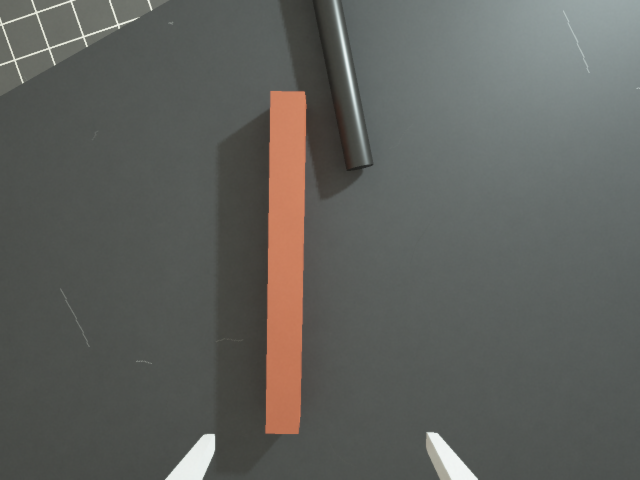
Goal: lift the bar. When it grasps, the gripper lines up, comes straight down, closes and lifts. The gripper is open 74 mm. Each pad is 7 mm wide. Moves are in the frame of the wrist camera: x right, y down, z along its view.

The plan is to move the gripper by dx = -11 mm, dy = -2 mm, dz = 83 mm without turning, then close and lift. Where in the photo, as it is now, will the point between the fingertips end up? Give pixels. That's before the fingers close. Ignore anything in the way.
[301, 360]

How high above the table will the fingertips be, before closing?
20 mm

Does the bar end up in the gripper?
Yes

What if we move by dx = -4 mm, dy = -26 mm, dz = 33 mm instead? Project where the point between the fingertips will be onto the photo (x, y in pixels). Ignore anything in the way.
[311, 342]

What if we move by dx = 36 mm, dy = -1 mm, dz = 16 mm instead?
[412, 418]

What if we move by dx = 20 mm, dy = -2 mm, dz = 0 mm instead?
[376, 434]

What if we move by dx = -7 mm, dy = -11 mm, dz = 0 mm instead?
[301, 410]

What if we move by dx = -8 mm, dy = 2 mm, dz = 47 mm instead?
[302, 393]

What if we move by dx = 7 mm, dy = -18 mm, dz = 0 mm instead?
[340, 390]

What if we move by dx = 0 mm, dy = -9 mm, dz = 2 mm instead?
[320, 412]
